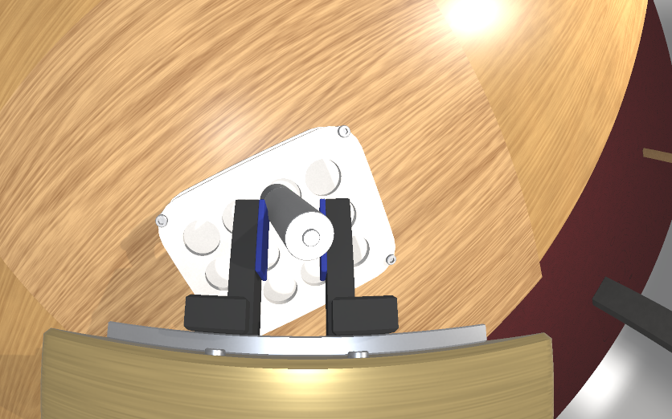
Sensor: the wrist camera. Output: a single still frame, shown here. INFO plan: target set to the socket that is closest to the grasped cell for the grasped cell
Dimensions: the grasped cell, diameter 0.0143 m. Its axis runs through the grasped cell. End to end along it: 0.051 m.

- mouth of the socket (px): (282, 197)
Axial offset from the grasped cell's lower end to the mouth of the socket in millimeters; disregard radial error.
Unclear from nearly end-on: about 1 to 15 mm. A side view would help.
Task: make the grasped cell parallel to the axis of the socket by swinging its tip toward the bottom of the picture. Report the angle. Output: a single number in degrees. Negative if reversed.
0
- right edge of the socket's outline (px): (301, 196)
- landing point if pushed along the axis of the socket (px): (275, 198)
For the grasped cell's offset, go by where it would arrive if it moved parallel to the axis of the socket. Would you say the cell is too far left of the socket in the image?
Yes
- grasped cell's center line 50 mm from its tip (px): (310, 237)
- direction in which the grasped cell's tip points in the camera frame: [-0.27, -0.26, 0.93]
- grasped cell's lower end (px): (276, 200)
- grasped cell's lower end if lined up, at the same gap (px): (284, 199)
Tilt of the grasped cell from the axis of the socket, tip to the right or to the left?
left
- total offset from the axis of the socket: 3.5 mm
